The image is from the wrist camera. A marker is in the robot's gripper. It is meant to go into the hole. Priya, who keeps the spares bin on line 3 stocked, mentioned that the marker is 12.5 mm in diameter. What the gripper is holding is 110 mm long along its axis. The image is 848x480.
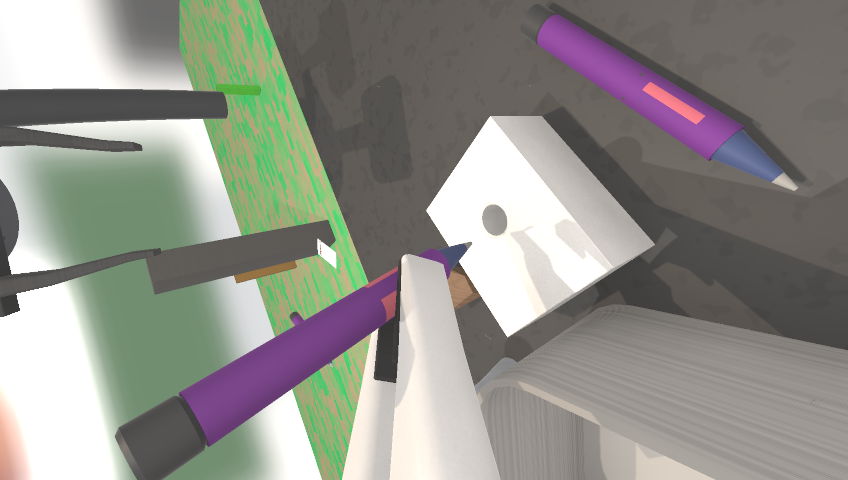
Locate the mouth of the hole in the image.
(492, 220)
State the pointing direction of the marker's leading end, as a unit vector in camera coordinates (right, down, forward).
[0.65, -0.35, 0.68]
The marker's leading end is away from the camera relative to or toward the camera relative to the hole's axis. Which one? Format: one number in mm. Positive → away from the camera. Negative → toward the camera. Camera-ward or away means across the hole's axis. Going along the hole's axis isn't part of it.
-2.1
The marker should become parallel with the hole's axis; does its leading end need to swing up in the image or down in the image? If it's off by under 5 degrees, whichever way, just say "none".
Down
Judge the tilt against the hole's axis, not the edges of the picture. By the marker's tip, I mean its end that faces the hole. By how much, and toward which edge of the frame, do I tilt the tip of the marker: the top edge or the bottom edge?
10.0° toward the bottom edge
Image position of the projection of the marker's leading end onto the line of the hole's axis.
(462, 228)
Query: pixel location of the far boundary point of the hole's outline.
(481, 224)
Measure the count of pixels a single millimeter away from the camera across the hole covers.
1.8
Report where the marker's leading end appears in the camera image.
(471, 243)
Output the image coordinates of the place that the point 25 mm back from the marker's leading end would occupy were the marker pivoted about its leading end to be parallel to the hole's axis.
(420, 258)
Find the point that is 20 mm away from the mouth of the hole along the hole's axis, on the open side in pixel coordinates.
(458, 229)
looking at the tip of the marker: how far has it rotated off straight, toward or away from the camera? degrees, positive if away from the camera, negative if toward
+5.4°
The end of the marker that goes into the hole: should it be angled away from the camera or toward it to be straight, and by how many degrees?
Toward the camera, 5.4°
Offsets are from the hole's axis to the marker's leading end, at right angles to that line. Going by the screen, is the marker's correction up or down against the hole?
The correction is up on the screen.
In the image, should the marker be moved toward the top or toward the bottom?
Top
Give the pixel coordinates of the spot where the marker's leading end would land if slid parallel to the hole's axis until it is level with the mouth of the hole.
(500, 234)
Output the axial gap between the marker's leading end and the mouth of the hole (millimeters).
17.6
